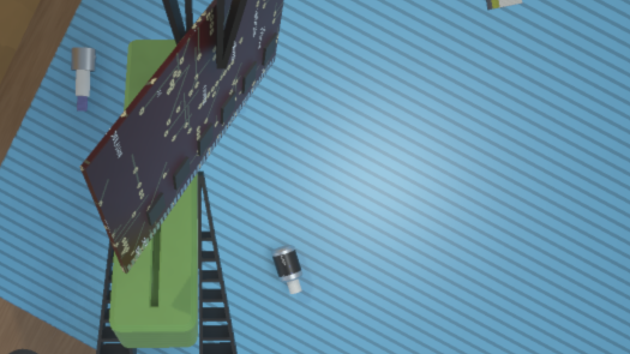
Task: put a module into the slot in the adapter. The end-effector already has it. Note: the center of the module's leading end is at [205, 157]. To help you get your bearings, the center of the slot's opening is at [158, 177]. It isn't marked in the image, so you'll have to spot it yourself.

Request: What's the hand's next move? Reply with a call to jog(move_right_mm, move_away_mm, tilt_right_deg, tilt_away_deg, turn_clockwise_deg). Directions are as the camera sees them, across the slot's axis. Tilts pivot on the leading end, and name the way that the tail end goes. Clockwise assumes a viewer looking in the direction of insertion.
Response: jog(-17.0, 3.4, 0, 0, -31)

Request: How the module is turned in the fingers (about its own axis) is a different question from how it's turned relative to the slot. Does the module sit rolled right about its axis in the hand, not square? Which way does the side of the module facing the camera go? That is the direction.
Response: No

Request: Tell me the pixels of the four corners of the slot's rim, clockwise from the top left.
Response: [159, 75], [165, 75], [158, 301], [150, 301]

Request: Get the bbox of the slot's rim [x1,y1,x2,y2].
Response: [150, 75, 165, 301]

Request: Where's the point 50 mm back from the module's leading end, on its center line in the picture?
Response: [204, 51]

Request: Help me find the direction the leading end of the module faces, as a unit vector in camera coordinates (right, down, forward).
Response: [-0.01, 0.42, 0.91]

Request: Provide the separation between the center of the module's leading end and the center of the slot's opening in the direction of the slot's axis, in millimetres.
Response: 17.0 mm

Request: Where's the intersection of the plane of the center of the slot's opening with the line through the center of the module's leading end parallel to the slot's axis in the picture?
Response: [206, 182]

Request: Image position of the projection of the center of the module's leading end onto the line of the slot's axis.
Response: [154, 152]

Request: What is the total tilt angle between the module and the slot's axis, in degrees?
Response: 0°
